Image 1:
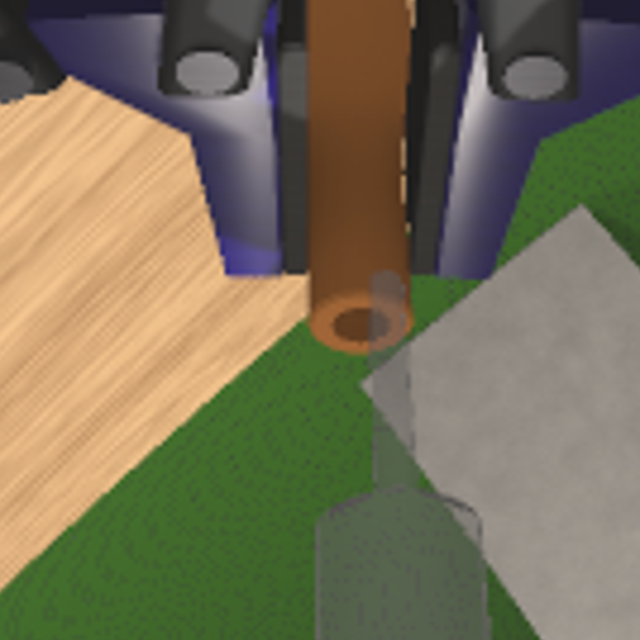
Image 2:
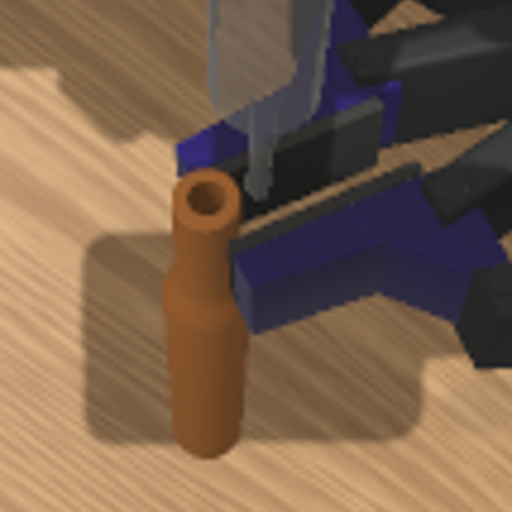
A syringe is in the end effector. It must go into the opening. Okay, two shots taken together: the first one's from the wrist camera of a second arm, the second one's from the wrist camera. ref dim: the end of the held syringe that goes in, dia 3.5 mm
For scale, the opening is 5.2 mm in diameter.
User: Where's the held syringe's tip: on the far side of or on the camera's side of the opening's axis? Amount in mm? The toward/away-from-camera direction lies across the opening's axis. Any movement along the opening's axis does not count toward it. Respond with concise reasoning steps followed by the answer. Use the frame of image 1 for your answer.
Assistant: Image 1: tip at (385, 281), opening at (360, 325)
Image 2: tip at (258, 190), opening at (206, 198)
Let g be the gap along the axis, d the offset away from image 1's camera, and s the offset to the right in image 1
s ≈ 2.3 mm
In image 1 it looks -3.8 mm out along the axis: 0.79 g + 0.61 d - 0.01 s = -3.8
In image 2 it looks 6.8 mm across the axis (right is positive): -0.88 d + 0.48 s = 6.8
Solving: g = 0.2 mm, d = -6.5 mm
=> 6.5 mm to the camera's side
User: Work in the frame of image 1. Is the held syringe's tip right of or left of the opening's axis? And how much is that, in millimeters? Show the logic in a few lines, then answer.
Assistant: Tip at (385, 281), opening at (360, 325)
Gap along the axis ≈ 0.2 mm
Pushed straight in, it lands at (385, 280)
Its miss has a component of 26.7 px right
Scale that way ≈ 11.41 px/mm
Offset = 26.7 / 11.41 = 2.3 mm
=> 2.3 mm right
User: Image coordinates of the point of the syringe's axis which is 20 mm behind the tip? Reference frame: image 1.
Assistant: (395, 476)
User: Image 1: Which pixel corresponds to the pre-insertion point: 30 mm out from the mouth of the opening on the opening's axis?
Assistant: (371, 624)
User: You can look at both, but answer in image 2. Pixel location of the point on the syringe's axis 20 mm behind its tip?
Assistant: (263, 111)
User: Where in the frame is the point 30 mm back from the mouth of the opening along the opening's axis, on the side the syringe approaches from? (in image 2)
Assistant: (206, 74)
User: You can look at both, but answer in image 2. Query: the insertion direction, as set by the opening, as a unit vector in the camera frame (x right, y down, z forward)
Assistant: [-0.01, 0.30, 0.95]
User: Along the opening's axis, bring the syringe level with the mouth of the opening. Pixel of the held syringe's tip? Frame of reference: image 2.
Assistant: (257, 191)
